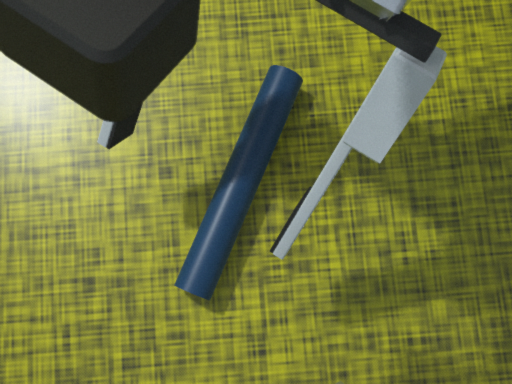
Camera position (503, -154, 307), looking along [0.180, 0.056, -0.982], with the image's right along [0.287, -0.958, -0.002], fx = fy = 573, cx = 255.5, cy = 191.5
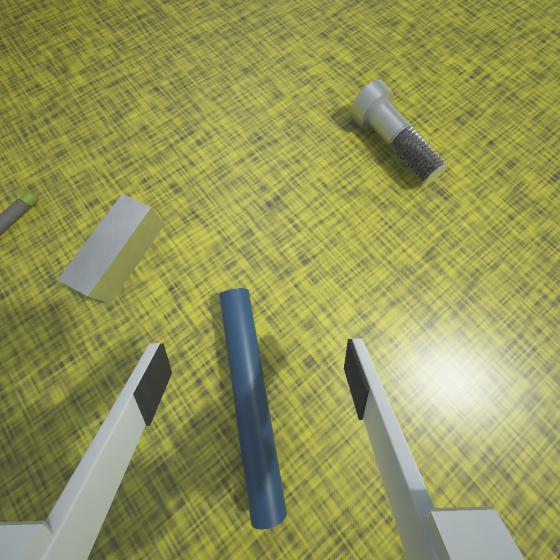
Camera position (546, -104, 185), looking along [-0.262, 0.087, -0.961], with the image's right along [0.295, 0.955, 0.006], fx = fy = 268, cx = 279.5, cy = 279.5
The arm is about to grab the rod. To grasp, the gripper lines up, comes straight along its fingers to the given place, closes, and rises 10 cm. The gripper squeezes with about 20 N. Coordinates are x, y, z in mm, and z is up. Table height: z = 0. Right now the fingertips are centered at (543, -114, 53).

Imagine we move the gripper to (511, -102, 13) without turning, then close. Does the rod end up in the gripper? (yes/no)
yes

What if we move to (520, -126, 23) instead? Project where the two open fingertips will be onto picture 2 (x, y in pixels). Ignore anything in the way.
(160, 324) and (301, 321)

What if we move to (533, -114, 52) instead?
(165, 337) and (337, 333)

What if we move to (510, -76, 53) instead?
(228, 273) and (389, 269)
